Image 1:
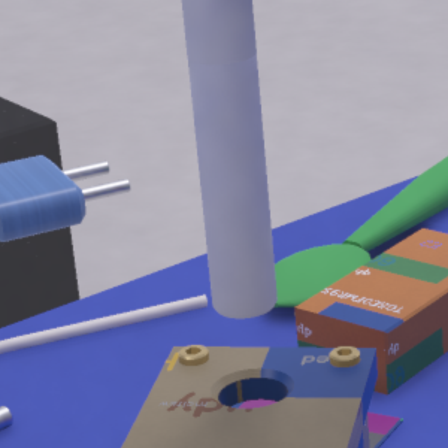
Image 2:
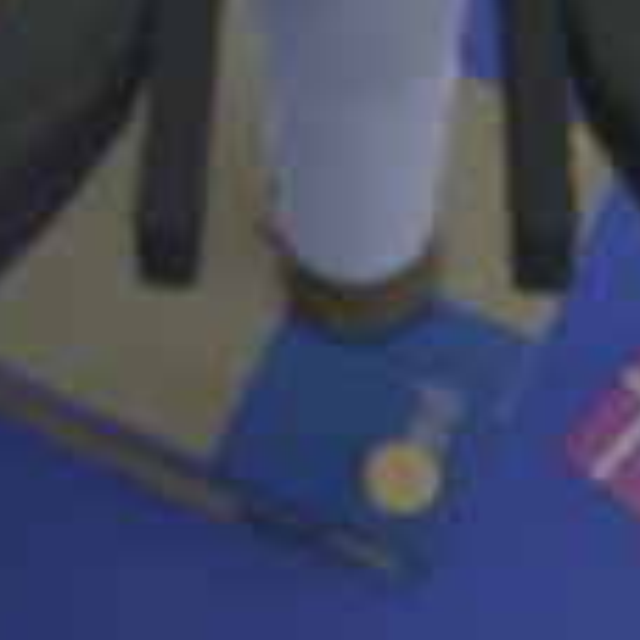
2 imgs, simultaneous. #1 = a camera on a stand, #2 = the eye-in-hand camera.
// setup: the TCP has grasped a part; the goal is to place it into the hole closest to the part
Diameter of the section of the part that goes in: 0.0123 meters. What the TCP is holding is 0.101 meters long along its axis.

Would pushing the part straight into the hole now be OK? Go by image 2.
Yes. It's lined up and straight, so push it straight in.
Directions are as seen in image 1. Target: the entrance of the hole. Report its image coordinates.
x=252, y=388
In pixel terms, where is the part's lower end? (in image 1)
x=245, y=305
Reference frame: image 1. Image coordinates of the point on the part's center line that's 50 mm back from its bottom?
x=222, y=54
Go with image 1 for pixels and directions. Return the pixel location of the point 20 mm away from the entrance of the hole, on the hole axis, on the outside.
x=243, y=294
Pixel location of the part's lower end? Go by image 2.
x=356, y=211
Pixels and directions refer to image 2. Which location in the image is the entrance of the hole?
x=355, y=259
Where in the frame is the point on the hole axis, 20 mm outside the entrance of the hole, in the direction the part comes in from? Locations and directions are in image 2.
x=356, y=202
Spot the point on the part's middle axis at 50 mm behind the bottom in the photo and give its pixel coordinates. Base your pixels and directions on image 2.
x=359, y=3
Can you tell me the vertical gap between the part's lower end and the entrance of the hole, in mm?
18 mm
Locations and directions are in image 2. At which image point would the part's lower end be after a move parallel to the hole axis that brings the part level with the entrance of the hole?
x=355, y=260
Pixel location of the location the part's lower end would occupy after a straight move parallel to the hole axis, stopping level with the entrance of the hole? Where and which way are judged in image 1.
x=252, y=387
